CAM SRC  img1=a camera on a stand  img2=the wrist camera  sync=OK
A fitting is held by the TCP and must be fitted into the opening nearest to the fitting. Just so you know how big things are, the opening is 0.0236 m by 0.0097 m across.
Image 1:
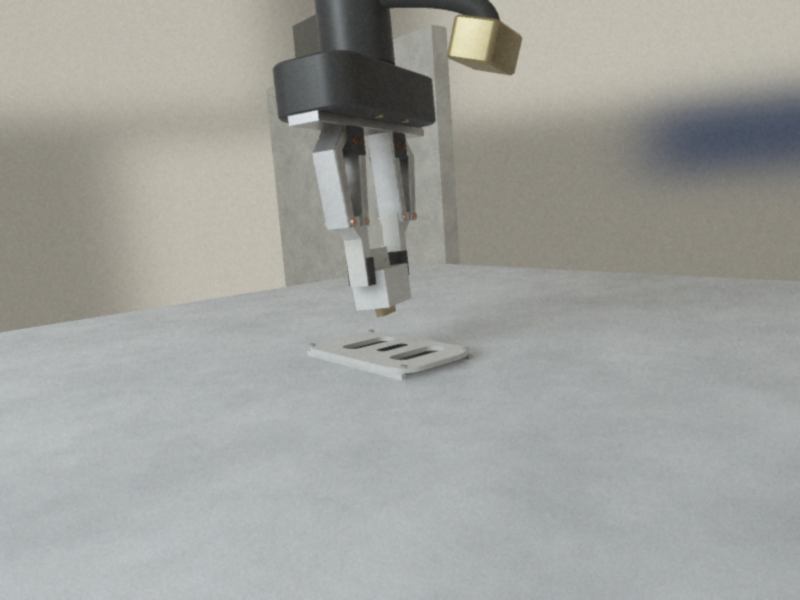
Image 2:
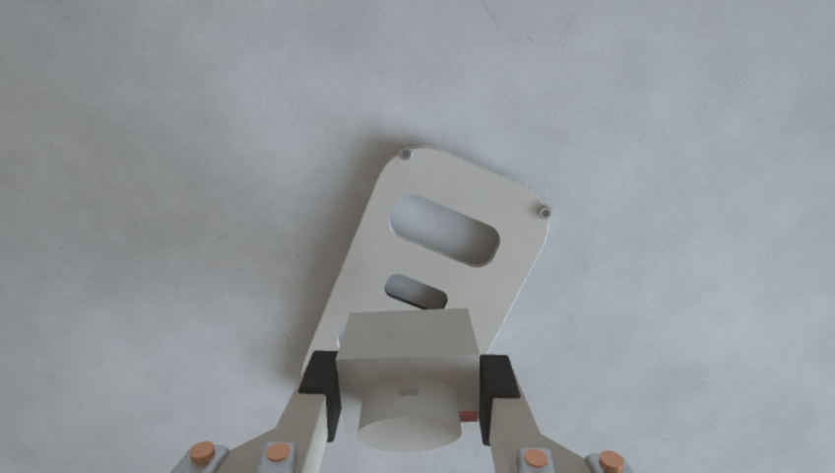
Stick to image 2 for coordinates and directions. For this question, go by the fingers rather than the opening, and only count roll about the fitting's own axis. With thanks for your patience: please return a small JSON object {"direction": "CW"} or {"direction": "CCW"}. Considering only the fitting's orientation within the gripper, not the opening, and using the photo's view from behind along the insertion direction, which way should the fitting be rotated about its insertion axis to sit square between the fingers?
{"direction": "CW"}
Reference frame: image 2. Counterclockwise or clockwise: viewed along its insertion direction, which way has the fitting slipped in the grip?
It has slipped counterclockwise in the grip.
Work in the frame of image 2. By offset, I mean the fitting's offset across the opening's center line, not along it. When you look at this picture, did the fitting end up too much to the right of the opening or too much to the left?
left
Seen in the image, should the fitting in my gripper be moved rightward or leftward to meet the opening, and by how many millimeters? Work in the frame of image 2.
Rightward, 1.9 mm
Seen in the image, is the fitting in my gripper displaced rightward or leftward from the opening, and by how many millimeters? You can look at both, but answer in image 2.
Leftward, 1.9 mm
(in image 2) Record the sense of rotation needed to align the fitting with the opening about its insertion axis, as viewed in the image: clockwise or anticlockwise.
clockwise
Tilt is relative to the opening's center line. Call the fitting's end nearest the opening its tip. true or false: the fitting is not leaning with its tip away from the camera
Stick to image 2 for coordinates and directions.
true
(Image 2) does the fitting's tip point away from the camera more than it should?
no
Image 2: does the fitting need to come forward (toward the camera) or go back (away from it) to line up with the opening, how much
forward, 3.7 mm
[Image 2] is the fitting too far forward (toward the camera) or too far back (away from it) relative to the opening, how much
too far back, 3.7 mm
